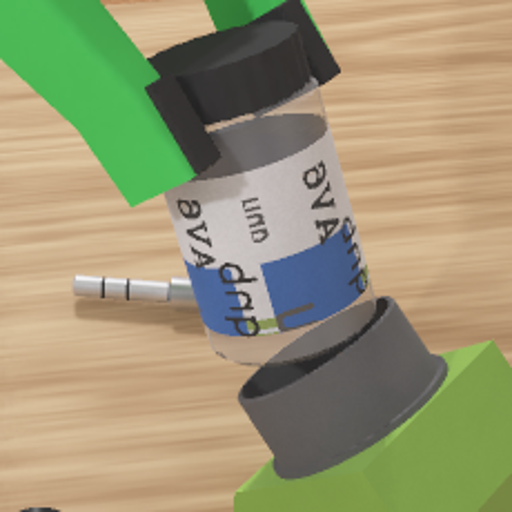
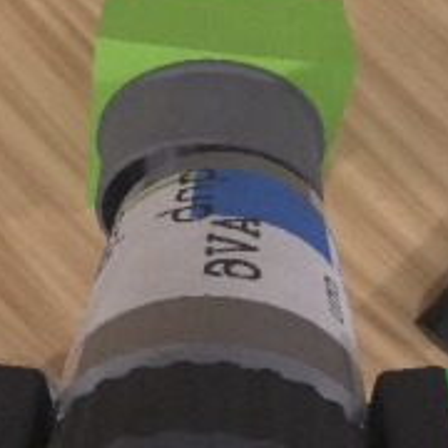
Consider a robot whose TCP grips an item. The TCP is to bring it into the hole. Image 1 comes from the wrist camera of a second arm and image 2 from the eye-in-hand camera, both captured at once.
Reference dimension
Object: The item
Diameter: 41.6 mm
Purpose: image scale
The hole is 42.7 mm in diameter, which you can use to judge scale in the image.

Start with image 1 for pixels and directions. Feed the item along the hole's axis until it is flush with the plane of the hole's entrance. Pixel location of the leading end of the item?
x=310, y=352

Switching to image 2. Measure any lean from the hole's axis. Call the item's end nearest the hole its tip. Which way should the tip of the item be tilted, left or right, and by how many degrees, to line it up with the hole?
Left, 2 degrees

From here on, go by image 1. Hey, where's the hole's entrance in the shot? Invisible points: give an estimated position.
x=314, y=347

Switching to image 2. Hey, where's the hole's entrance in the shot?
x=209, y=217

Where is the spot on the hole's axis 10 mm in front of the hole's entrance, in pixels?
x=208, y=257

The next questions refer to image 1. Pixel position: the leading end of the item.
x=294, y=327

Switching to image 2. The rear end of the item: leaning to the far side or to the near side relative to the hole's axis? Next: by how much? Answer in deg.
Near side, 22°

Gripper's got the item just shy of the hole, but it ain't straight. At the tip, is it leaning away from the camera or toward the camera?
Away

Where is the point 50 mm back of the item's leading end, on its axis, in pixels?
x=211, y=421

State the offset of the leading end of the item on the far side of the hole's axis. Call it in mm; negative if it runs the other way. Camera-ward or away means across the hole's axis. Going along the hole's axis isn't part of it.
-0.8

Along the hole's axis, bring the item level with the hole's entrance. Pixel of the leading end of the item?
x=223, y=215

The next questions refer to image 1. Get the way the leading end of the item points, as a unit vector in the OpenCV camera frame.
[0.28, 0.93, 0.24]

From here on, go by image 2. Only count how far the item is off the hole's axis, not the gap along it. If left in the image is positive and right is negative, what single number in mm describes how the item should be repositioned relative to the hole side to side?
+2.7 mm

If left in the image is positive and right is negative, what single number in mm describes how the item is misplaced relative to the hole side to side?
-2.7 mm

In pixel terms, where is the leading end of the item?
x=223, y=243

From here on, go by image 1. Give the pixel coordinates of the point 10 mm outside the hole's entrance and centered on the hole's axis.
x=291, y=313

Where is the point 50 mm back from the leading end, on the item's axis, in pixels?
x=239, y=136

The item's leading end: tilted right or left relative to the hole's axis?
Left

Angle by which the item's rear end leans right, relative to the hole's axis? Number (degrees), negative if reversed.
16
